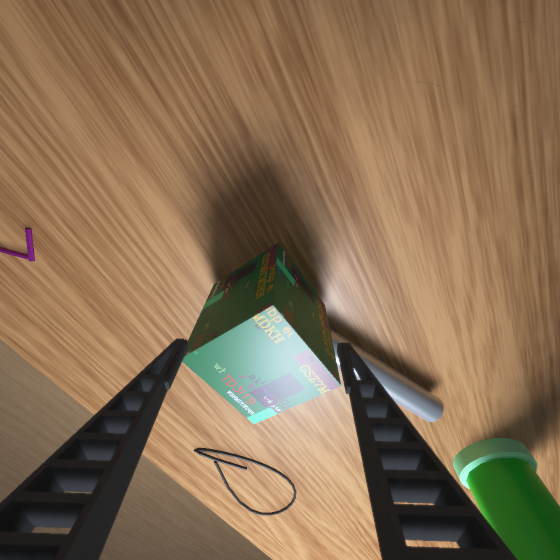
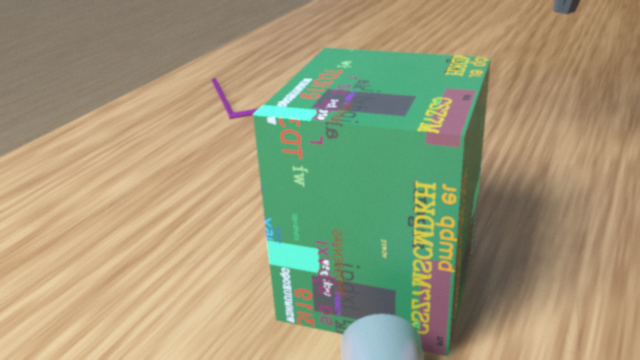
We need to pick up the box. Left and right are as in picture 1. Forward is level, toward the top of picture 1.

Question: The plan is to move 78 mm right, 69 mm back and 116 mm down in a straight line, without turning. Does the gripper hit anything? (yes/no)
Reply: yes
